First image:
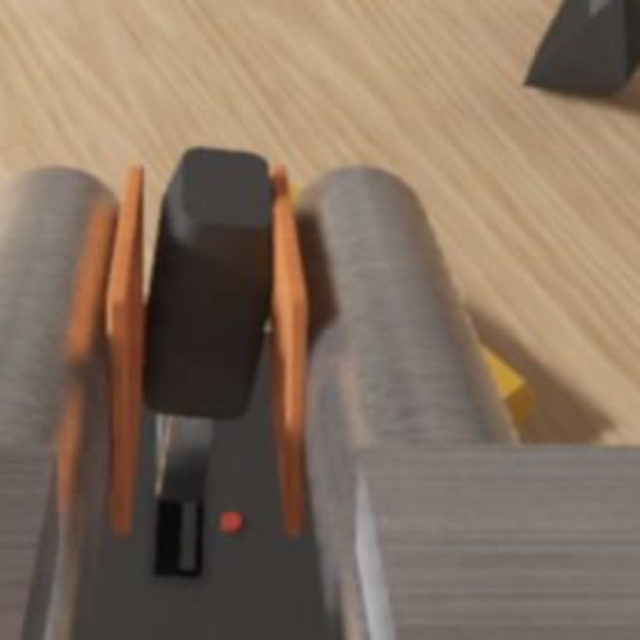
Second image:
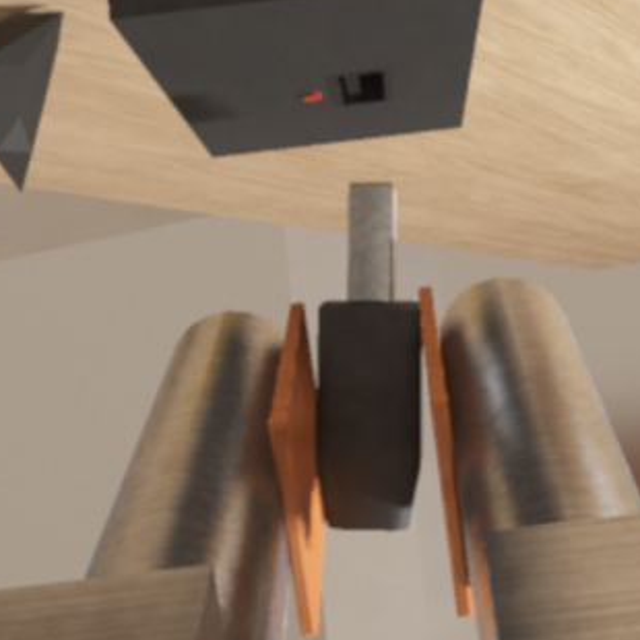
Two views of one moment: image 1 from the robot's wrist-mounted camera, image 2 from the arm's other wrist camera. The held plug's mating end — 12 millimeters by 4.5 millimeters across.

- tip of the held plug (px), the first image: (178, 454)
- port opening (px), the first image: (180, 522)
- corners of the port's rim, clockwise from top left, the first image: (159, 470), (205, 471), (202, 578), (153, 577)
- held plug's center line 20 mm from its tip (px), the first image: (205, 304)
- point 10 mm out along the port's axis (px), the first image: (179, 463)
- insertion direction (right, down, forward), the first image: [0.00, 0.82, 0.58]
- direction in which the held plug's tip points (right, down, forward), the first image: [-0.13, 0.87, 0.48]
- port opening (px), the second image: (361, 88)
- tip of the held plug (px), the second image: (373, 186)
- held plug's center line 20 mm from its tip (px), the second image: (371, 380)
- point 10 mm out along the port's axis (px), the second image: (372, 180)
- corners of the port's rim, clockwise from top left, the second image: (334, 76), (383, 70), (385, 99), (341, 105)
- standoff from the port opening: 10.4 mm
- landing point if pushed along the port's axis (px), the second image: (361, 90)
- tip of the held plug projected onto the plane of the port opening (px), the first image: (180, 516)

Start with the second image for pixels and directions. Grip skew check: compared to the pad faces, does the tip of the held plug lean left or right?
right

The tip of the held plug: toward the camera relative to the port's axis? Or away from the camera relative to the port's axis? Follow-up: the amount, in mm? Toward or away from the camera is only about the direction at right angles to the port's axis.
0.7 mm away

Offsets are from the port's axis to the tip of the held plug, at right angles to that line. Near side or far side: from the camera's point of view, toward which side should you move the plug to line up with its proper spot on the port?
Near side

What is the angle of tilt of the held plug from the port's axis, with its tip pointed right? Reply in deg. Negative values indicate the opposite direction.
7

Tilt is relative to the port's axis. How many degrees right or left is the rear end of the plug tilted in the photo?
7° left.

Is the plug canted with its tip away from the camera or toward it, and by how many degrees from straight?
Tip toward the camera, 7°

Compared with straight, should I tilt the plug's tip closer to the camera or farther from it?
Farther from the camera.
